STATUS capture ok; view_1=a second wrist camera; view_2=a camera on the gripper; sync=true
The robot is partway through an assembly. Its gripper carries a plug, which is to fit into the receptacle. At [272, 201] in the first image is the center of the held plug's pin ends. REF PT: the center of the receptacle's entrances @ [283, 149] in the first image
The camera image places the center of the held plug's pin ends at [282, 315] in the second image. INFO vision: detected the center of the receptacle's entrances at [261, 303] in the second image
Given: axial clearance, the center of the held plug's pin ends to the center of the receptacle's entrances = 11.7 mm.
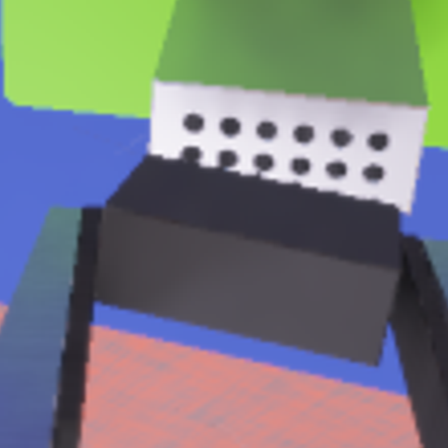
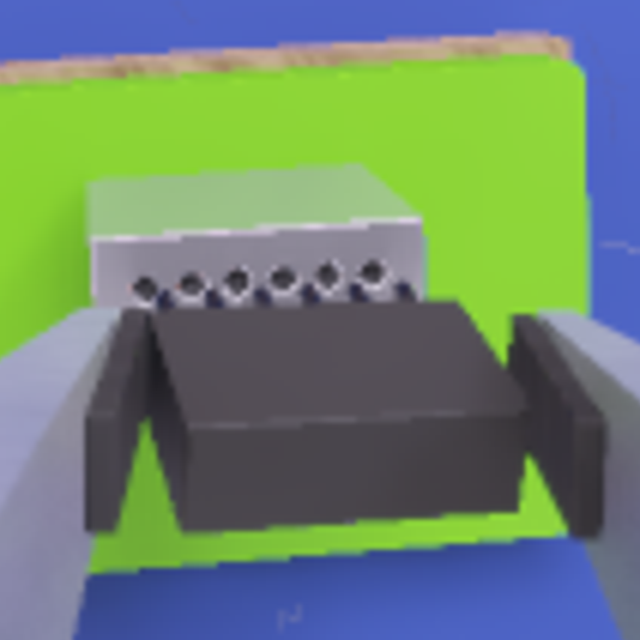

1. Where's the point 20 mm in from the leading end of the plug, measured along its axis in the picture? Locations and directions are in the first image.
[252, 254]

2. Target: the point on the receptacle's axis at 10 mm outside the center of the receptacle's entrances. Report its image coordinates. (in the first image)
[281, 187]

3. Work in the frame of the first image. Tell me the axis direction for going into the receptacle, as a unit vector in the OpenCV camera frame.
[0.09, -0.47, 0.88]

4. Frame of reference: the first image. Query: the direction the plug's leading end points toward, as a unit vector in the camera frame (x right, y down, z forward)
[0.17, -0.23, 0.96]

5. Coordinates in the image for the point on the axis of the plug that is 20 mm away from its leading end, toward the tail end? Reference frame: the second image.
[330, 413]

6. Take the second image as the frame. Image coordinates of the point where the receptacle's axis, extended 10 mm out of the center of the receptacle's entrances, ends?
[271, 324]

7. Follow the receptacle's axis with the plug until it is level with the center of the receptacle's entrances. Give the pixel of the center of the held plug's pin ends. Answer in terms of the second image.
[269, 291]

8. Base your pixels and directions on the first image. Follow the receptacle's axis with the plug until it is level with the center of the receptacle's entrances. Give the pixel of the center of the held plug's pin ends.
[275, 156]

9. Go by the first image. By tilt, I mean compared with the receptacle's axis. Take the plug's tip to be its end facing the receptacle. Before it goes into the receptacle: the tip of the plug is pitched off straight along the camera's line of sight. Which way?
Away from the lens

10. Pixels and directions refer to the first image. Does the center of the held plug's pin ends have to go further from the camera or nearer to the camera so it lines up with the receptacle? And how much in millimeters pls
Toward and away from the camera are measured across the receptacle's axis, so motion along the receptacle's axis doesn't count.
nearer, 1 mm

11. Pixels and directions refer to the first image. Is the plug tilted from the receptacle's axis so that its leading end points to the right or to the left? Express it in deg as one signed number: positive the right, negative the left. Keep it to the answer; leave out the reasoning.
5

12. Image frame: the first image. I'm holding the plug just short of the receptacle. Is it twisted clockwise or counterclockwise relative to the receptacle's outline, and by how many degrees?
Clockwise, 4 degrees.

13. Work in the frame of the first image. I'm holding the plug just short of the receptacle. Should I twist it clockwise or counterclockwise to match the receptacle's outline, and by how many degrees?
Counterclockwise, 4 degrees.

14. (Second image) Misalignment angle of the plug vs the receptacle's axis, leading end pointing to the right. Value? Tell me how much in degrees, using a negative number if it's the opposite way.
-6
